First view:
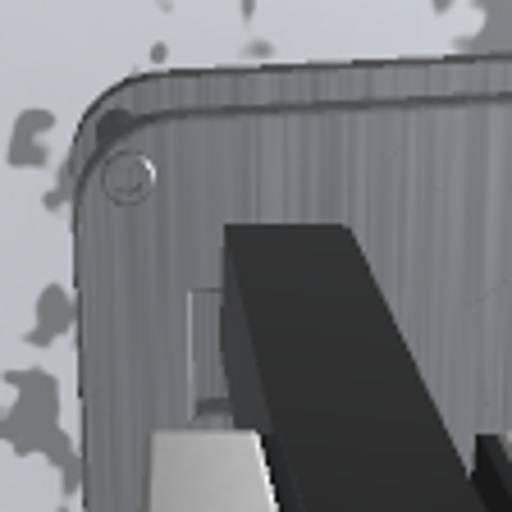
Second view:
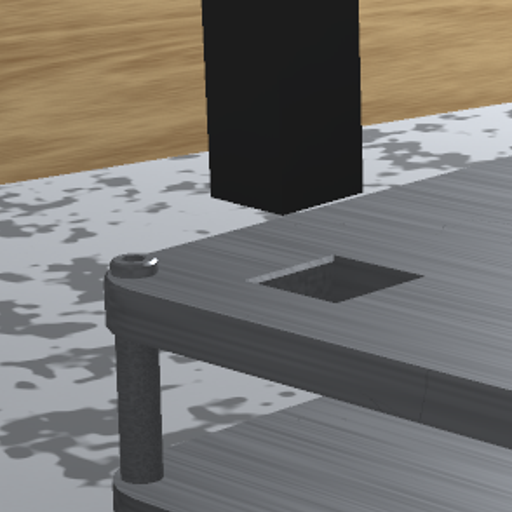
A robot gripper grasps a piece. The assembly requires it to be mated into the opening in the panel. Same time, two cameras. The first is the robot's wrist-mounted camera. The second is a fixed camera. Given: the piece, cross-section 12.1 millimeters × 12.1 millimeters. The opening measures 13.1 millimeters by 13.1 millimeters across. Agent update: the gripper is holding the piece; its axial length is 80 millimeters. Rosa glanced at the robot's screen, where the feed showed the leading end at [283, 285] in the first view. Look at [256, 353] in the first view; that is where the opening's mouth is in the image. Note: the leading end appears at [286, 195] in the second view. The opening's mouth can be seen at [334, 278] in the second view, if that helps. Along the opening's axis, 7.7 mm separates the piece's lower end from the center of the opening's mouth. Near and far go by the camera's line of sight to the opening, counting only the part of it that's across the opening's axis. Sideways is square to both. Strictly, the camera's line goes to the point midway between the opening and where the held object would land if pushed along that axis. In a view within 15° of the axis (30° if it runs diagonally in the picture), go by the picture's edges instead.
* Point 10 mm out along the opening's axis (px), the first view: [267, 383]
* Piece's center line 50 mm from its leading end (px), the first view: [338, 462]
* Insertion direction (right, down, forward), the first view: [0.00, -0.38, 0.93]
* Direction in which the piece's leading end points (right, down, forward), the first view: [0.04, -0.39, 0.92]
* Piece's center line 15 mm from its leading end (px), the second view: [281, 62]
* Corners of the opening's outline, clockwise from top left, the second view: [250, 280], [333, 256], [419, 276], [336, 301]
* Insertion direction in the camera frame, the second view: [0.05, 0.93, 0.35]
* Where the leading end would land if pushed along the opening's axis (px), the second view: [287, 261]
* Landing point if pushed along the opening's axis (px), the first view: [274, 266]

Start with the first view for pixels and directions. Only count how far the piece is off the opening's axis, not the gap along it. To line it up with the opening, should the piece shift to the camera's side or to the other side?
the other side

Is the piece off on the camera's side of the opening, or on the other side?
the camera's side

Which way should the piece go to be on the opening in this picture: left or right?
left

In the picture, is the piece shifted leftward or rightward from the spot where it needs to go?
It's shifted rightward.

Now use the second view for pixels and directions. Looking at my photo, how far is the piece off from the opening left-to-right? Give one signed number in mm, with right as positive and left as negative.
-5.2 mm

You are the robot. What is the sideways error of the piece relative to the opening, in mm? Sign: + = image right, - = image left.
-5.2 mm

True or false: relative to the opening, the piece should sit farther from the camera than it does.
False

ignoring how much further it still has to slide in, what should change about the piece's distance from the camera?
make it closer
